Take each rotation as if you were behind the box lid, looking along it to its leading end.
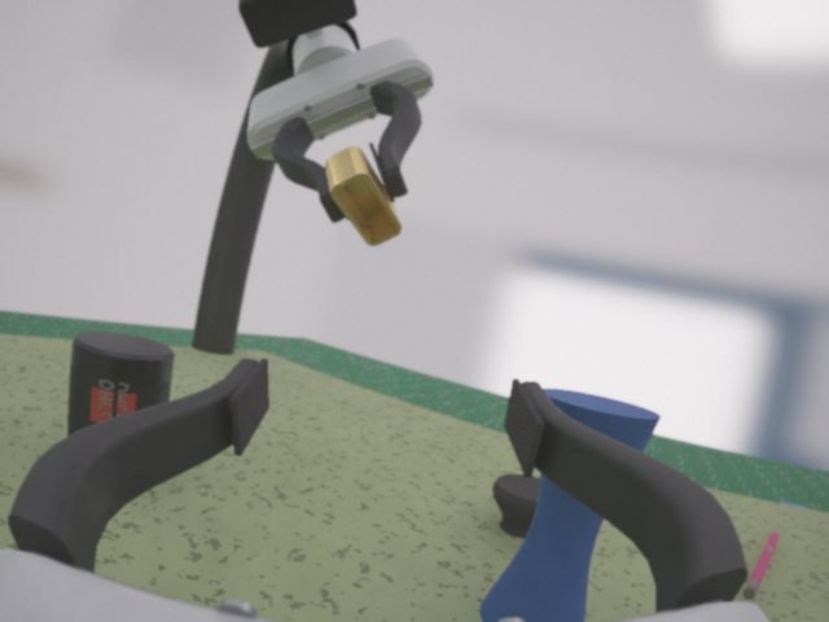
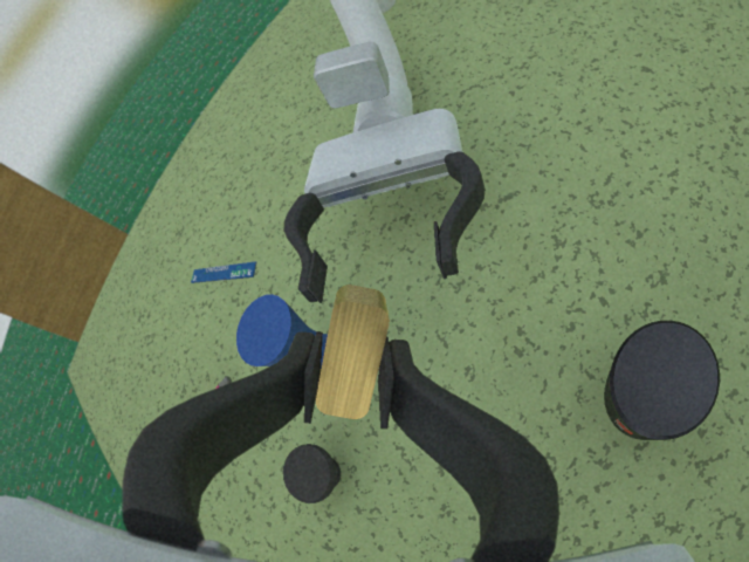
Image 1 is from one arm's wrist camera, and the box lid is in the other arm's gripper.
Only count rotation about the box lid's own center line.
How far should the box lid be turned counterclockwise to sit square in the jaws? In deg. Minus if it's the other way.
6.9

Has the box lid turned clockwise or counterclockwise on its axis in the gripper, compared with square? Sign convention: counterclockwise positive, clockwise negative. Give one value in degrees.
-6.9
